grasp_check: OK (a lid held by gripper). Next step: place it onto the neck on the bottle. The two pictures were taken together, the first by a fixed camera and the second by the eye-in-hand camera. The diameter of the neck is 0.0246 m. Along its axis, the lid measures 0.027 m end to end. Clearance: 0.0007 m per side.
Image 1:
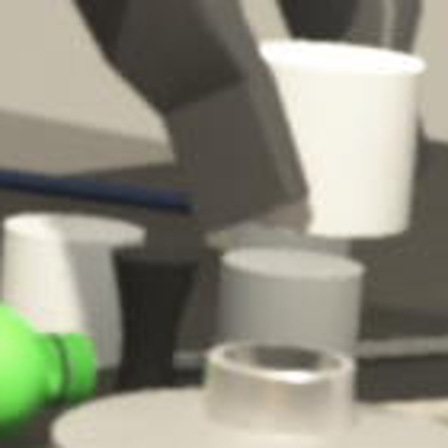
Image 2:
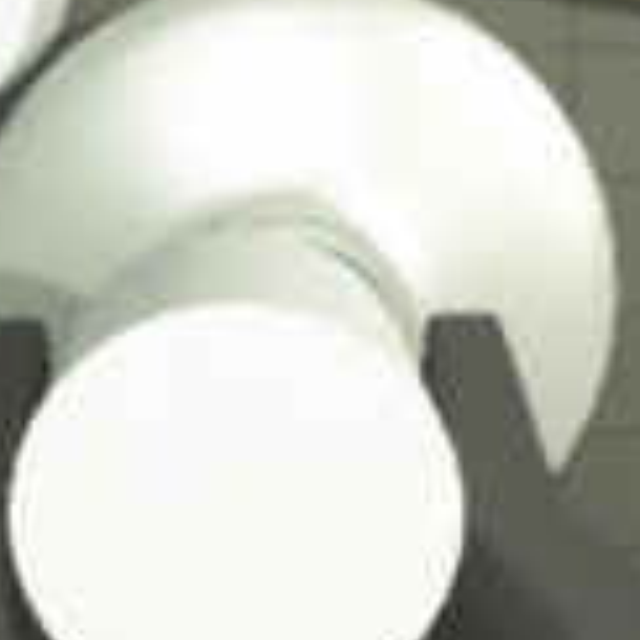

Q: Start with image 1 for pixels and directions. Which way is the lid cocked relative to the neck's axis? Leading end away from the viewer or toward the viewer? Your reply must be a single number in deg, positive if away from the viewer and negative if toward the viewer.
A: 1
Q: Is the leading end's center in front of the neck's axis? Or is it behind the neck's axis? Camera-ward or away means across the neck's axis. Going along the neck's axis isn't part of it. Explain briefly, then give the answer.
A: Image 1: leading end at (319, 219), neck at (282, 358)
Image 2: leading end at (235, 402), neck at (293, 340)
Let g be the gap along the axis, d the offset away from image 1's camera, and s the offset to the right in image 1
s ≈ 4.0 mm
In image 1 it looks 23.5 mm out along the axis: 0.98 g + 0.22 d = 23.5
In image 2 it looks -5.4 mm across the axis (right is positive): -0.87 d - 0.49 s = -5.4
Solving: g = 23.1 mm, d = 4.0 mm
Answer: Behind
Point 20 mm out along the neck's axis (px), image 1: (293, 240)
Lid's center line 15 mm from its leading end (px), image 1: (327, 130)
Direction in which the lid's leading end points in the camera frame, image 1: [-0.10, 0.99, 0.12]
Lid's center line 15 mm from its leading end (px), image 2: (236, 462)
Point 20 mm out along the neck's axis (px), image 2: (300, 400)
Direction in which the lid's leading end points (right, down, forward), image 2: [-0.01, -0.31, 0.95]
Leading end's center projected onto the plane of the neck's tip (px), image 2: (237, 332)
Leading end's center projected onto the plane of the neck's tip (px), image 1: (306, 355)
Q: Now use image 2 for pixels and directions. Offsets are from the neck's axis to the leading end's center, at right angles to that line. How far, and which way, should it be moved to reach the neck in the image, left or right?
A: 5.6 mm right
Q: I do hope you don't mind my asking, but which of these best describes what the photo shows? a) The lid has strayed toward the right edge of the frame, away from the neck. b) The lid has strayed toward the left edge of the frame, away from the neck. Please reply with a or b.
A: b
